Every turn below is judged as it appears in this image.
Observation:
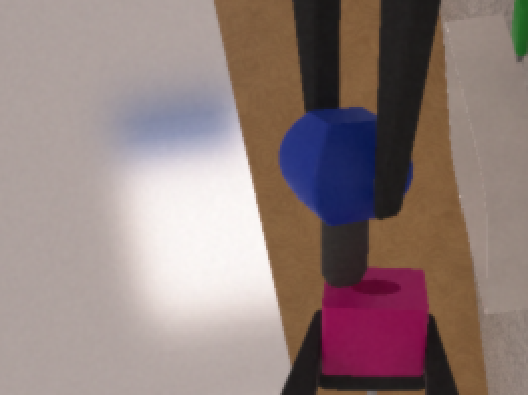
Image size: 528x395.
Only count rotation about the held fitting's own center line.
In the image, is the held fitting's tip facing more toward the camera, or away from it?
Away

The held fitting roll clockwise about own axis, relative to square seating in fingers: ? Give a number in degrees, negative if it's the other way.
9
